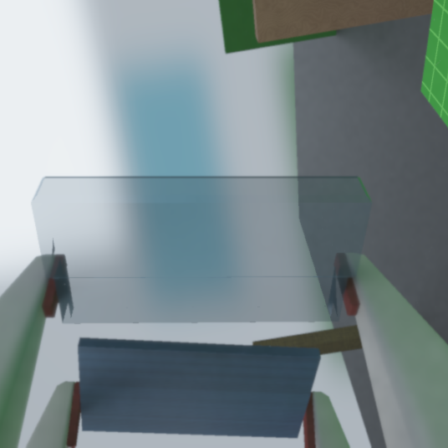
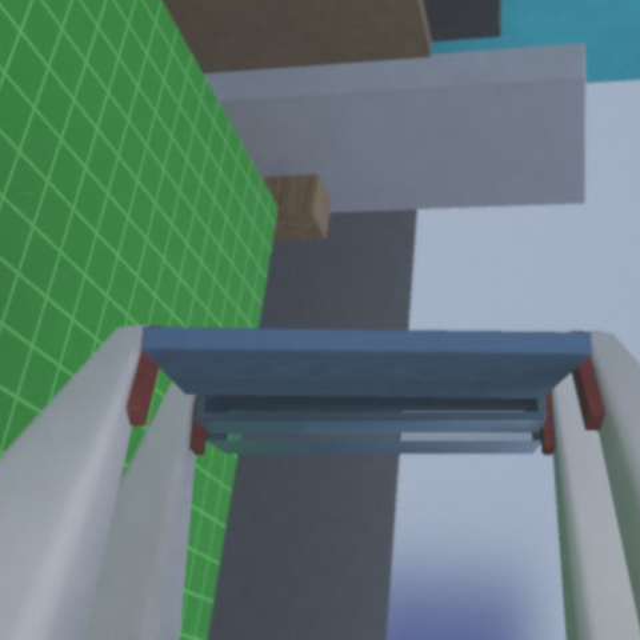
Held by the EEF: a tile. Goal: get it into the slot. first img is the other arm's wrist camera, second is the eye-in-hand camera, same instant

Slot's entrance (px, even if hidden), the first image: (201,313)
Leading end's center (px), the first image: (201,346)
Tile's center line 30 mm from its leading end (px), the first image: (193,414)
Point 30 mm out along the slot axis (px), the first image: (200,385)
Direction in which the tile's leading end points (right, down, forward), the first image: [0.09, -0.84, -0.53]
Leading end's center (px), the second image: (364,388)
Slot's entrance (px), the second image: (368,401)
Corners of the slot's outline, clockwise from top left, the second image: (204,392), (536,391), (537,410), (203,411)
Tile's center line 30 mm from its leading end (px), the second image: (367,352)
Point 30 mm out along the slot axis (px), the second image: (358,367)
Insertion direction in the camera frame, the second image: [0.06, 0.37, 0.93]
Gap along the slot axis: 13.2 mm
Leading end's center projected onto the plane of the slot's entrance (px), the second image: (368,401)
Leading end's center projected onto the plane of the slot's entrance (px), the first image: (201,313)
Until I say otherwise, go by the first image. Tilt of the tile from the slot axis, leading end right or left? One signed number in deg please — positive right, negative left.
4
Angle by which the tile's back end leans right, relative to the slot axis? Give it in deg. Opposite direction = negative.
-4
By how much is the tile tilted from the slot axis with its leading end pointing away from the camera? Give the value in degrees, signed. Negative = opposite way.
1
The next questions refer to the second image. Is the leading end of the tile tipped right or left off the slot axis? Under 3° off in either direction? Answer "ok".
Left
